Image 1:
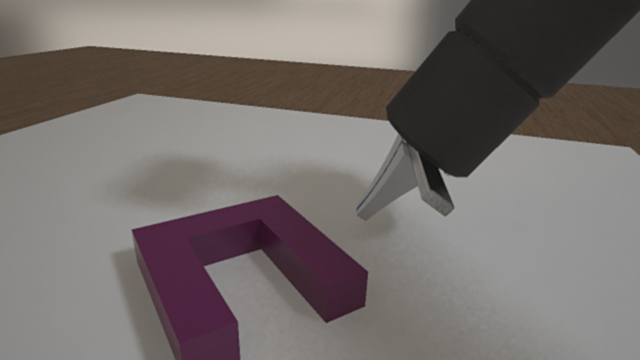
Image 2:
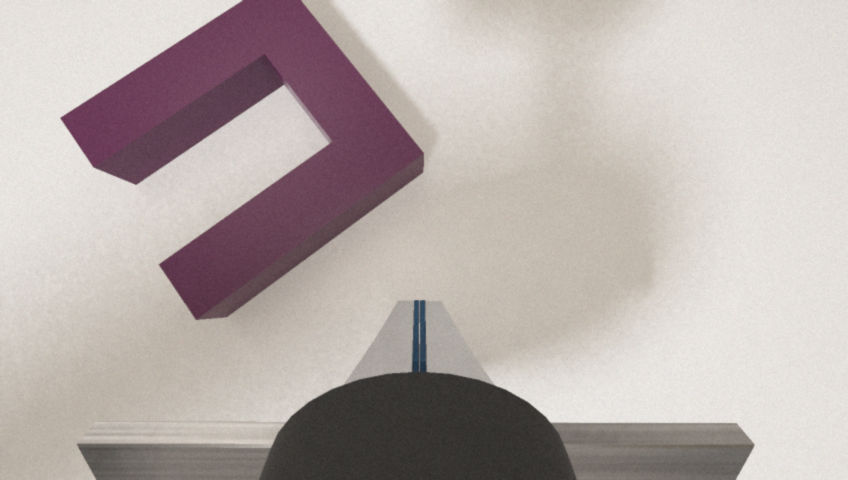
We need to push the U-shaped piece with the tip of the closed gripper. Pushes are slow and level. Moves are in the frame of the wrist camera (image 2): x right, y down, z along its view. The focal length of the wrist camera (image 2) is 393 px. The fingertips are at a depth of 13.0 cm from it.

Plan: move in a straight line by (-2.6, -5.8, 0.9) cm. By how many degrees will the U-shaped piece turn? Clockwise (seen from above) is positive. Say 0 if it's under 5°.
-15
